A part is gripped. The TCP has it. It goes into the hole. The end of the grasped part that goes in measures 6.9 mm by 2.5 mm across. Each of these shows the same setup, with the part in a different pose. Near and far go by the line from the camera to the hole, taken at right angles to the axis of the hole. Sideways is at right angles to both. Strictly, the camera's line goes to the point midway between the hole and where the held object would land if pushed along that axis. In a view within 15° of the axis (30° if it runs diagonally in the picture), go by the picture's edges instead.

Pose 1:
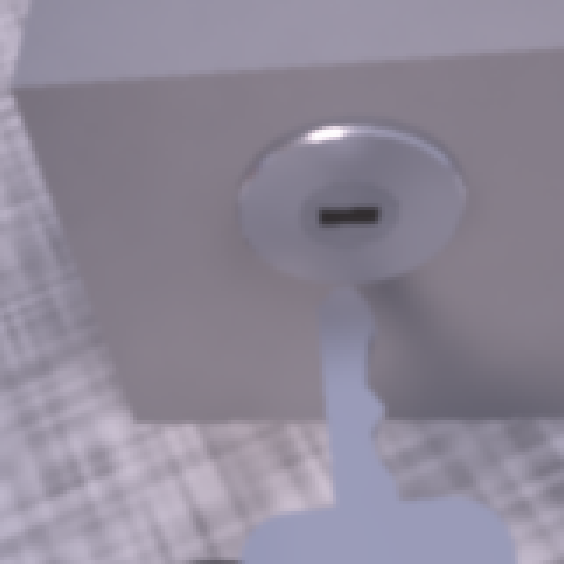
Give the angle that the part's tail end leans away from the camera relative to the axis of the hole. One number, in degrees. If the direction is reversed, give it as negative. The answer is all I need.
-5
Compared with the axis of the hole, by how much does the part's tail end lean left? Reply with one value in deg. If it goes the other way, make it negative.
-4
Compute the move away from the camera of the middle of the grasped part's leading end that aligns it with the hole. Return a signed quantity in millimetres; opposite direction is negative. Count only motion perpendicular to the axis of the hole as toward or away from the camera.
-1.7
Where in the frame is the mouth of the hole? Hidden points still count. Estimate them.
[349, 215]

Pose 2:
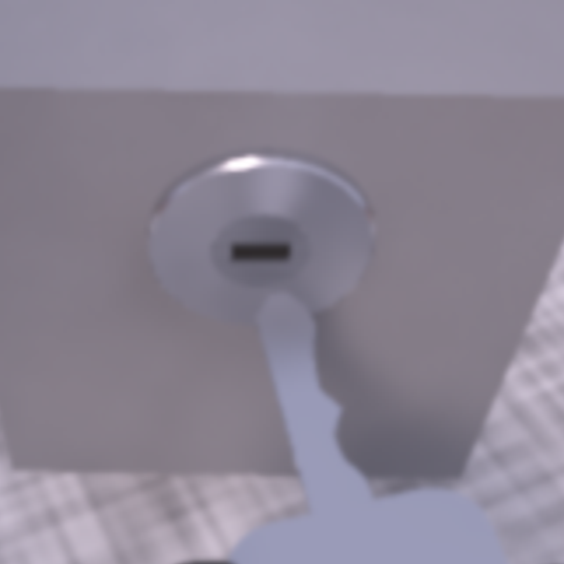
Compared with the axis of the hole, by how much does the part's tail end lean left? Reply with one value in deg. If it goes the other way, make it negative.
-10
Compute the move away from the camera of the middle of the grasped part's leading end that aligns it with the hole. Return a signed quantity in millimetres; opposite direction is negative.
-1.7
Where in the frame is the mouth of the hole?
[260, 252]

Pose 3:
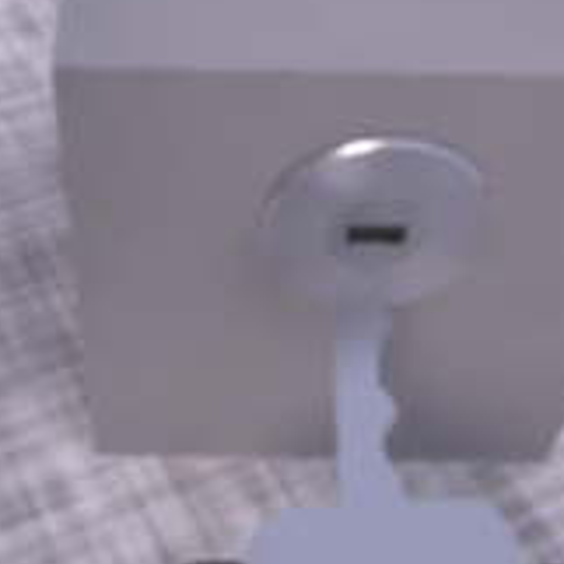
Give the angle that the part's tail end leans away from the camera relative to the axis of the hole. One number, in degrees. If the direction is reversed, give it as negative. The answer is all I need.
1
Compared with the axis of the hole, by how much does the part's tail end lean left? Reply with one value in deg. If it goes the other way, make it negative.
3
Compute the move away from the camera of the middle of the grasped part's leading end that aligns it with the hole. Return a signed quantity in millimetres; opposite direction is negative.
-0.8
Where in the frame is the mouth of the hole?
[375, 234]

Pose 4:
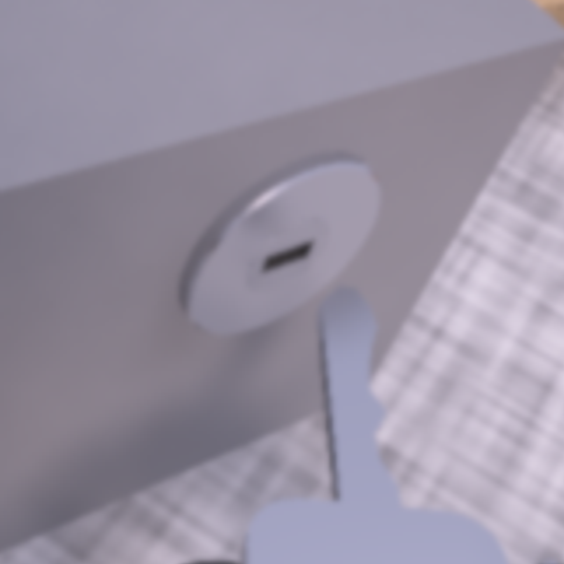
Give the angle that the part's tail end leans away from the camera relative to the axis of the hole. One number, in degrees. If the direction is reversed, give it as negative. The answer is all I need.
-23
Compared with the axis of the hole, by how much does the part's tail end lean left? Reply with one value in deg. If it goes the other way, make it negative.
24
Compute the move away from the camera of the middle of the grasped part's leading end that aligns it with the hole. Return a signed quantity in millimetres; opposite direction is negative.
-2.5
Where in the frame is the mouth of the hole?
[287, 256]

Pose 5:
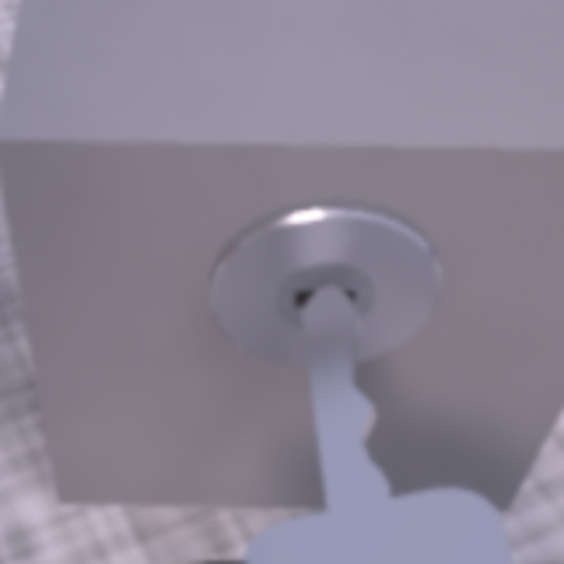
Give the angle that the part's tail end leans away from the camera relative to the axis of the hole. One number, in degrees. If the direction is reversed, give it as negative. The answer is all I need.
1
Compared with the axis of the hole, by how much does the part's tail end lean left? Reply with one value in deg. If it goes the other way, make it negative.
-2
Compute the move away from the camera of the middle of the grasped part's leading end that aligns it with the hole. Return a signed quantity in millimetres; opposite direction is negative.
2.2
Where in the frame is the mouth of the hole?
[324, 298]

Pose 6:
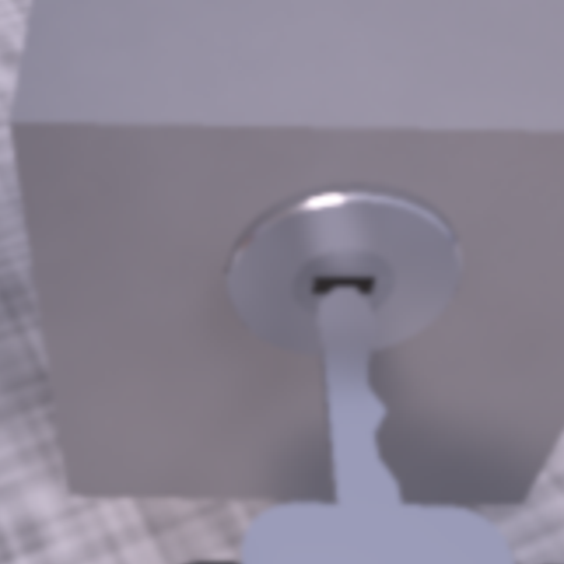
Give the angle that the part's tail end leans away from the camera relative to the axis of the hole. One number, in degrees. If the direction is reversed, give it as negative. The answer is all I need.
0
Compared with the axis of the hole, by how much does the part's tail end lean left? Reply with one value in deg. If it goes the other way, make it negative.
0
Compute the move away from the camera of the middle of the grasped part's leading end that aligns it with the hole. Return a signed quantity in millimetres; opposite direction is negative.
0.0
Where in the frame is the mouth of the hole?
[343, 285]

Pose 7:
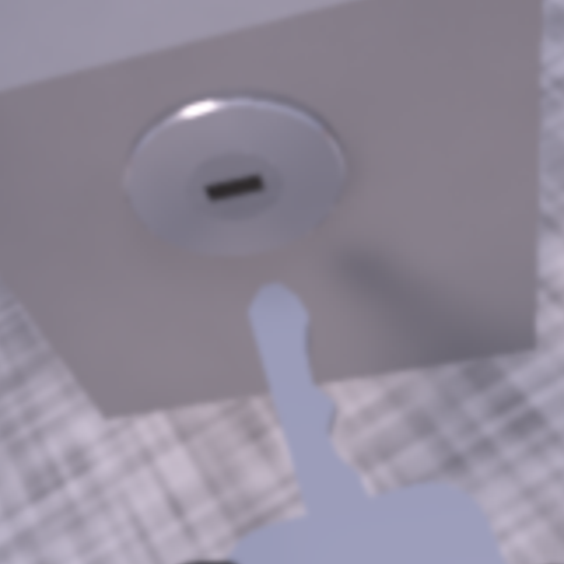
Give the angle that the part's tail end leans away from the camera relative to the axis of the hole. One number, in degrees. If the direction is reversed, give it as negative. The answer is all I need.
-3
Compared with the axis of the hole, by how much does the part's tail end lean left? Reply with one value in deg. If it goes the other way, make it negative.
-10
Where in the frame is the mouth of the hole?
[234, 187]

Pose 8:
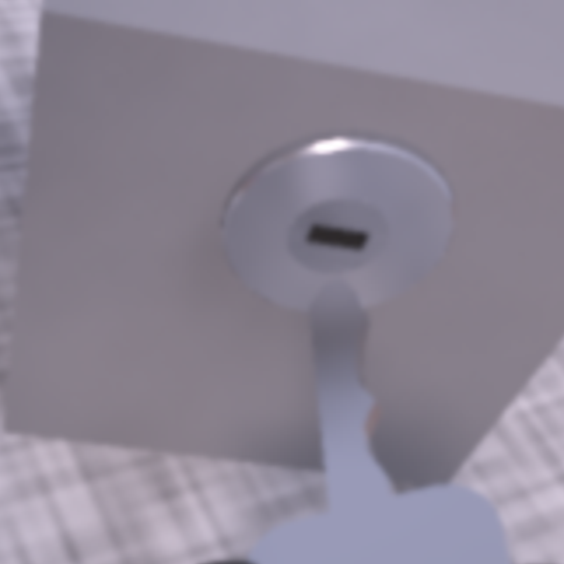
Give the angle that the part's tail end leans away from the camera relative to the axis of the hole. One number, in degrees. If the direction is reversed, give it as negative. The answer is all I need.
2
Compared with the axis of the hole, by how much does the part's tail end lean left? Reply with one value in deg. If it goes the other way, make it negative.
-1
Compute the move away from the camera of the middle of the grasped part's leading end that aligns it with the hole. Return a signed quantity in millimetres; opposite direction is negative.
-2.0
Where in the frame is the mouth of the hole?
[337, 237]
